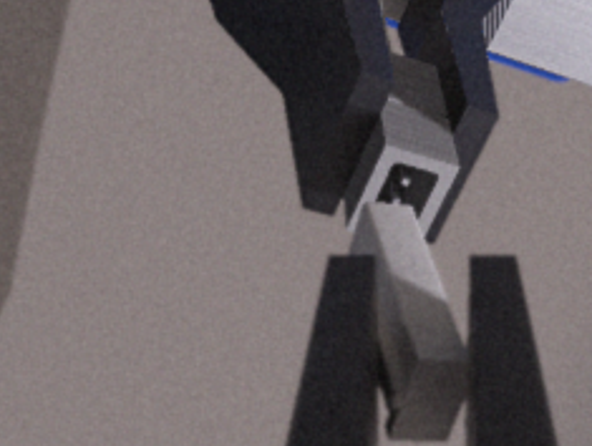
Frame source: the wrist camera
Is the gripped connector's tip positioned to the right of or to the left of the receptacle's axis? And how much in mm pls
Left, 3.4 mm
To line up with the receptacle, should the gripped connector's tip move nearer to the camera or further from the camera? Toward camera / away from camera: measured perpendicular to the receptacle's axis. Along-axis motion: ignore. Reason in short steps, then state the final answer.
Leading end at (376, 236), receptacle at (402, 199)
Gap along the axis ≈ 15.7 mm
Pushed straight in, it lands at (366, 156)
Its miss has a component of 47.1 px nearer to the camera
Scale that way ≈ 7.09 px/mm
Offset = 47.1 / 7.09 = 6.6 mm
So: Further
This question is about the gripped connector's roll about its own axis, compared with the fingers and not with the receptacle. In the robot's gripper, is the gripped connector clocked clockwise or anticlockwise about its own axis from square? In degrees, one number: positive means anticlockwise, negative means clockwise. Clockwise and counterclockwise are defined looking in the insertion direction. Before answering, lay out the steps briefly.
Across its leading end, its midline runs from (352, 234) to (401, 238)
Square in the fingers, that would run from (351, 239) to (402, 232)
So it's rolled about 16° clockwise
So: -16
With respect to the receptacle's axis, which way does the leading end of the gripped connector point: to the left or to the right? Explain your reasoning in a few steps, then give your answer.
Leading end at (376, 236)
20 mm back along its center line: (420, 364)
If it were straight, that would be at (393, 360)
The difference has a component of 26.6 px to the right
At about 10.57 px/mm, that's 26.6 / 10.57 = 2.5 mm
Its tail end leans asin(2.5 / 20) = 7° that way, so its leading end points to the left
So: Left
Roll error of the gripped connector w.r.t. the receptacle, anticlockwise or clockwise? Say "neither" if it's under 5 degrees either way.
Anticlockwise
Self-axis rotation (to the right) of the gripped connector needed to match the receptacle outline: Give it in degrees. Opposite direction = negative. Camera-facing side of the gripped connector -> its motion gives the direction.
7
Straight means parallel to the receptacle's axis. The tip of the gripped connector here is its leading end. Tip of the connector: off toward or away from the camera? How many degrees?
Toward, 3°
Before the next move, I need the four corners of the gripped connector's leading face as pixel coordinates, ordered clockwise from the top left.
(362, 199), (412, 204), (390, 270), (341, 267)
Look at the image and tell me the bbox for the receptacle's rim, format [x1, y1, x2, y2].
[364, 160, 441, 236]
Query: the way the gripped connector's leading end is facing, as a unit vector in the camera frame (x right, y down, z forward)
[-0.24, -0.65, 0.72]
